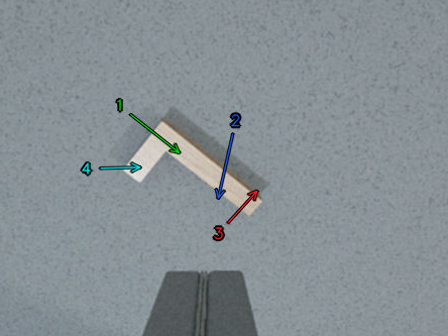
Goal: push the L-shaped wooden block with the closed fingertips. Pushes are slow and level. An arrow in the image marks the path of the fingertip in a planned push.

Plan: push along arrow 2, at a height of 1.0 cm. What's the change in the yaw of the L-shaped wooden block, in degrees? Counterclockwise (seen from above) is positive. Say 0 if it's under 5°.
-32
